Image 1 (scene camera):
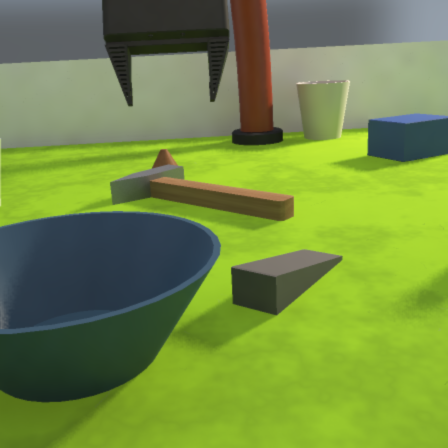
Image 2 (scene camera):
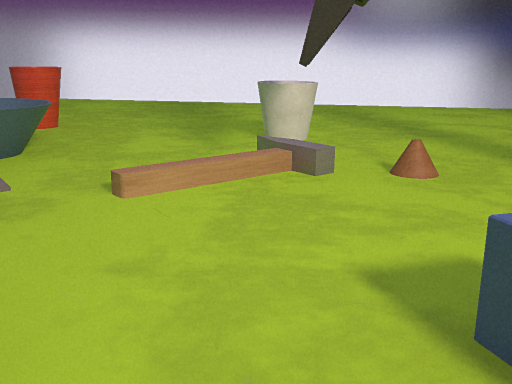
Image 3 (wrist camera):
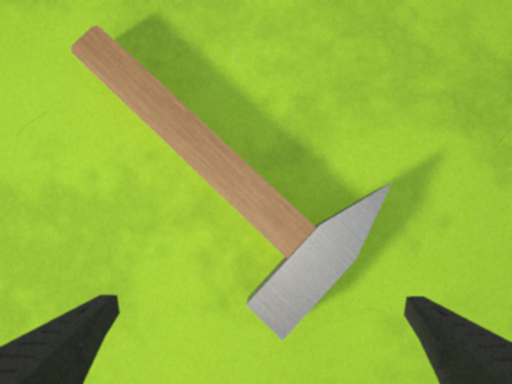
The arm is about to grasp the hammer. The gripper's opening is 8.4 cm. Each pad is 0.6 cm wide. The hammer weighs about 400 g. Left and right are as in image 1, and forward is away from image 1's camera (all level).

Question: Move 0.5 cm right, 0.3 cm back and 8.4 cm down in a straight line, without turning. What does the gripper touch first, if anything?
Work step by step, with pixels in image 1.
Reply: Path of the gripper's tip: [171, 103] to [181, 179]
Height above the table: 9.8 cm to 1.3 cm
After 7.3 cm, a finger hits the hammer at [142, 171].
Answer: The hammer
